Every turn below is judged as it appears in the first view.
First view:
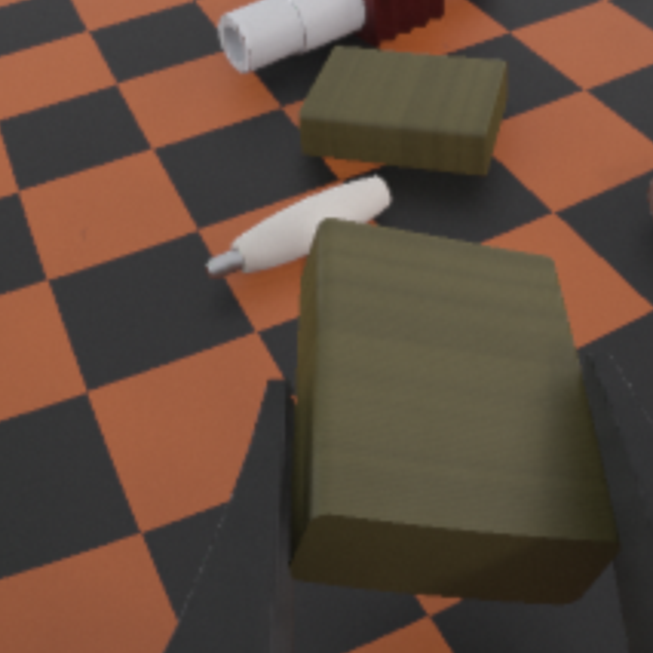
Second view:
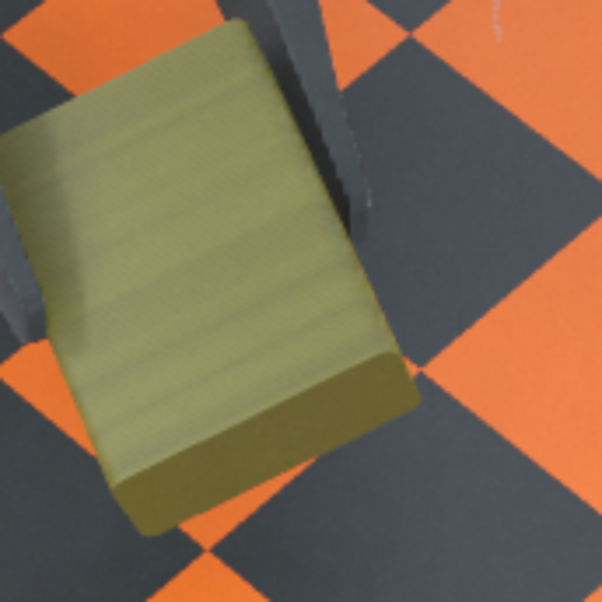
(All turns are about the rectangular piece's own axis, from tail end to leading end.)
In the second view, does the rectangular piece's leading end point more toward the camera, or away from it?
Toward
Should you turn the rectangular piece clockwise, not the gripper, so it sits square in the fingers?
No
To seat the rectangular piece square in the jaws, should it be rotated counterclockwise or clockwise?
Counterclockwise
